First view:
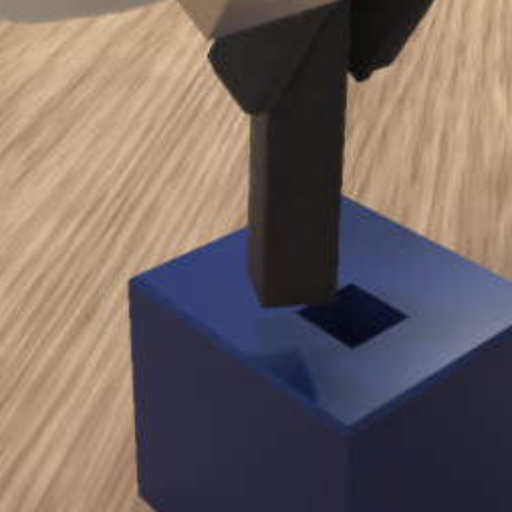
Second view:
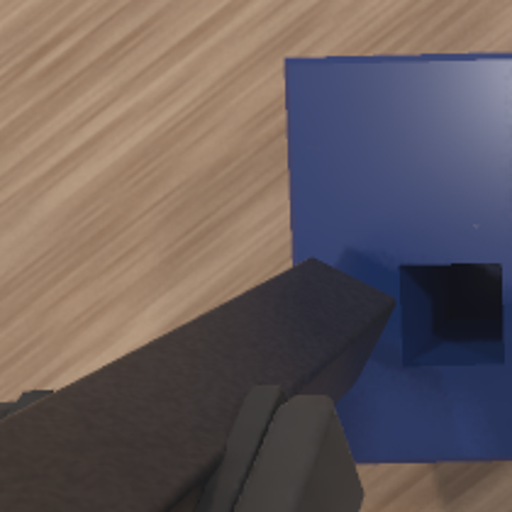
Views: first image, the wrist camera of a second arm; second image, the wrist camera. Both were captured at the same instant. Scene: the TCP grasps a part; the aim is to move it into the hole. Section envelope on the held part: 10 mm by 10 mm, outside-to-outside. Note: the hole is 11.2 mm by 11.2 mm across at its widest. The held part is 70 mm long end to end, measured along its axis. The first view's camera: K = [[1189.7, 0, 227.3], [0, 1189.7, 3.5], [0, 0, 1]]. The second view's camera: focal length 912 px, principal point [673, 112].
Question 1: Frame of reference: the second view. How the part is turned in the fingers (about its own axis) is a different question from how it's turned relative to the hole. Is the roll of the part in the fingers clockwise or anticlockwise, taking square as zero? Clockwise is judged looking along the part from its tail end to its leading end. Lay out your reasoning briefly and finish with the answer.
Across its leading end, its midline runs from [285, 299] to [376, 343]
Square in the fingers, that would run from [280, 323] to [381, 319]
So it's rolled about 29° clockwise
Answer: clockwise
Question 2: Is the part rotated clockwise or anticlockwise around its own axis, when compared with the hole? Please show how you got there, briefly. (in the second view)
Across its leading end, its midline runs from [285, 299] to [376, 343]
Matched to the hole, that would run from [280, 323] to [381, 319]
So it's rolled about 29° clockwise
Answer: clockwise
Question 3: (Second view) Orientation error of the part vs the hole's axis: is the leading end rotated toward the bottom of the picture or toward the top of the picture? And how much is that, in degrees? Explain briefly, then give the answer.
Leading end at [331, 321]
30 mm back along its center line: [180, 437]
If it were straight, that would be at [160, 439]
The difference has a component of 1.9 px toward the top of the picture
At about 14.65 px/mm, that's 1.9 / 14.65 = 0.1 mm
Its tail end leans asin(0.1 / 30) = 0° that way
Answer: 0°
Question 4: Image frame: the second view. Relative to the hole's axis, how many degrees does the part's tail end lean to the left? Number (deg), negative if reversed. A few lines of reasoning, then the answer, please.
Leading end at [331, 321]
30 mm back along its center line: [180, 437]
If it were straight, that would be at [160, 439]
The difference has a component of 19.8 px to the right
At about 14.77 px/mm, that's 19.8 / 14.77 = 1.3 mm
Its tail end leans asin(1.3 / 30) = 2° that way, so its leading end points to the left
Answer: -2
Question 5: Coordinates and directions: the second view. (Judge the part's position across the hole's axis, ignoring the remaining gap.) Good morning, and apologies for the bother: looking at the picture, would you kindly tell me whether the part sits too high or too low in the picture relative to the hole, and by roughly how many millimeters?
Too high, by 1.4 mm
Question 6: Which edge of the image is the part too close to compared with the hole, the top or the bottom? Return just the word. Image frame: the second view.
top
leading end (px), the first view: [290, 285]
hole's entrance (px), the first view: [351, 314]
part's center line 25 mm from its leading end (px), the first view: [297, 109]
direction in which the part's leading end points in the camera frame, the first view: [-0.02, 0.95, 0.31]
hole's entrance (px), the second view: [451, 314]
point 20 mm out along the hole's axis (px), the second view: [394, 373]
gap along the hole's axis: 8.2 mm
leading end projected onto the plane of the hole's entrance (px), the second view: [359, 301]
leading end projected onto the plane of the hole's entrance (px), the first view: [290, 337]
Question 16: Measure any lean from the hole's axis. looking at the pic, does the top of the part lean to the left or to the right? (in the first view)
right
